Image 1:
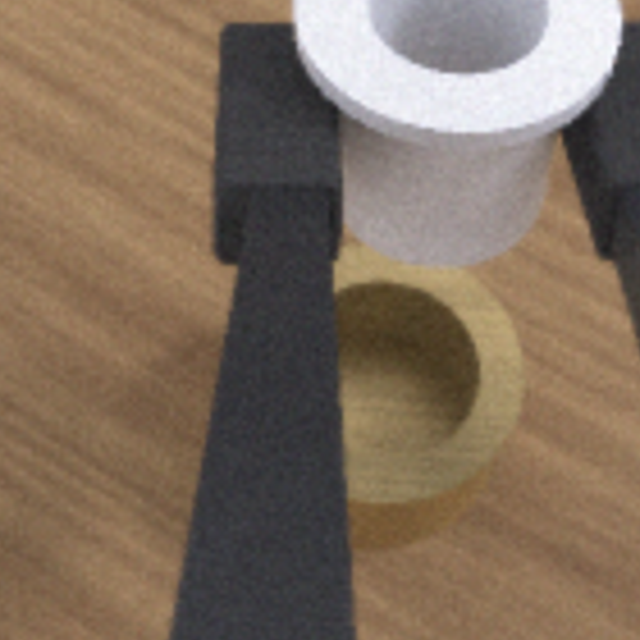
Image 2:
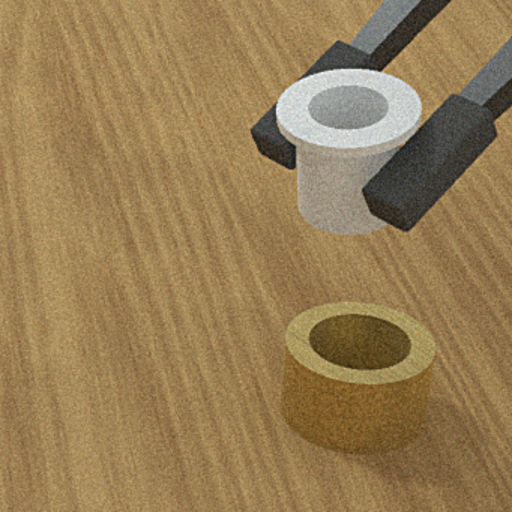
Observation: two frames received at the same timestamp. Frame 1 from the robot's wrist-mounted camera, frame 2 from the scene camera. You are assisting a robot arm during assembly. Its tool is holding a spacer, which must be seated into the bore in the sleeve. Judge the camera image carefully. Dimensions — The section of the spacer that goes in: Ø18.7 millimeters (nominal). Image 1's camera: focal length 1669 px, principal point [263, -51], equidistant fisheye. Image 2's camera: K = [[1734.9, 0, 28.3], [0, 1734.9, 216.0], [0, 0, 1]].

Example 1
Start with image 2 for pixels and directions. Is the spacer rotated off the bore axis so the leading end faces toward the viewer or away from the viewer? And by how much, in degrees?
8.2 degrees away

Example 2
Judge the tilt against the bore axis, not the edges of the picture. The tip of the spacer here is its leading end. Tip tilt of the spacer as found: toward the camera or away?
As found, the tip is tilted 8.2° away from the camera.

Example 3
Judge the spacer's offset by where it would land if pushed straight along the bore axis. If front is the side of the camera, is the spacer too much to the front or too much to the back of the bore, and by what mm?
Too much to the front, 2 mm.

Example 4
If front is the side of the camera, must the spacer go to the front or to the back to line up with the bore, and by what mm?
To the back, 2 mm.

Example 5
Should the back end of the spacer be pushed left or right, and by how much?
Right, 4.3°

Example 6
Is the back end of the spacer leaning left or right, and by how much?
Left, 4.3°
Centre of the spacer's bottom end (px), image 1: [437, 179]
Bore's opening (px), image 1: [383, 368]
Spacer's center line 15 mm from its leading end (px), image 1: [451, 62]
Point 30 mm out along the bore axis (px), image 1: [417, 232]
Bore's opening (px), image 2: [359, 341]
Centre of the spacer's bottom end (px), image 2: [349, 203]
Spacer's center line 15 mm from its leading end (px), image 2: [348, 137]
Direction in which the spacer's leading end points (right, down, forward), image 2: [0.12, 0.80, 0.59]
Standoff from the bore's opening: 31 mm
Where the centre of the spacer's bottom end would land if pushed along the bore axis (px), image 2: [337, 345]
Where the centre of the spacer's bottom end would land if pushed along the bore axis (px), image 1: [399, 328]
